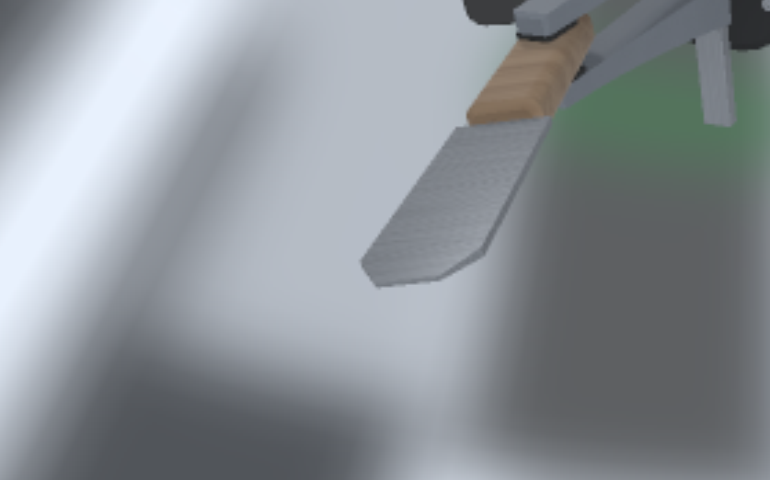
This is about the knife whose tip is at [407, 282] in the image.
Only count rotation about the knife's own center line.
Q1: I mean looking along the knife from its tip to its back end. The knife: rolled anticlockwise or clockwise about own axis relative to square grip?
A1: Anticlockwise
